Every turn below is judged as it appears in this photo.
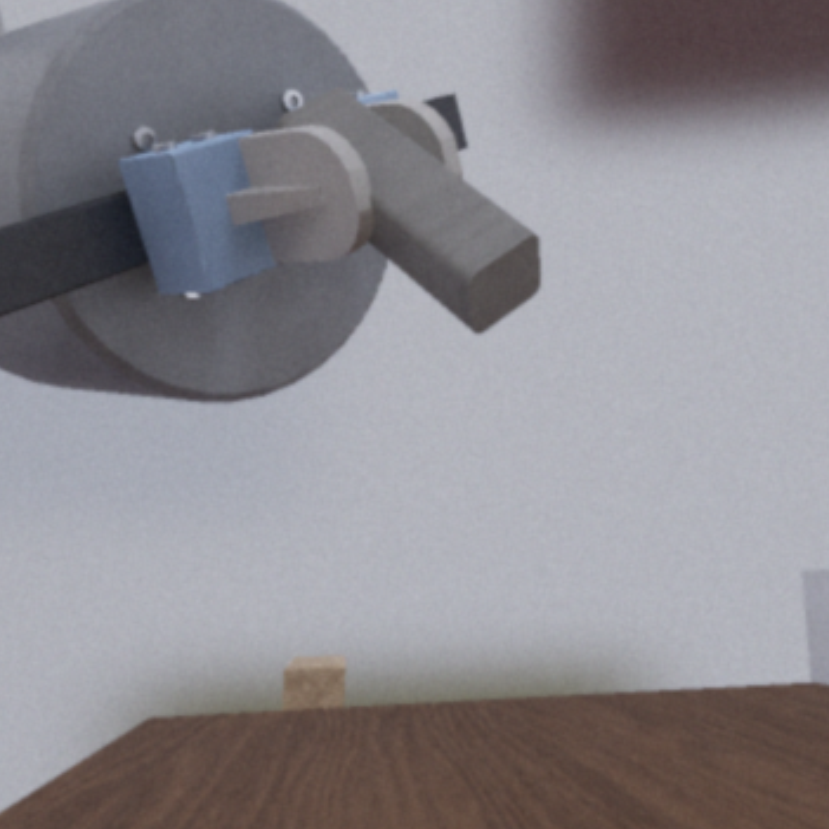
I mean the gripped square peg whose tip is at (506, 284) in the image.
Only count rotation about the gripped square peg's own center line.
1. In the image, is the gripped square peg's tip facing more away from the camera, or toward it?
toward
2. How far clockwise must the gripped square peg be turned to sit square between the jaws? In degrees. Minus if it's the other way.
19
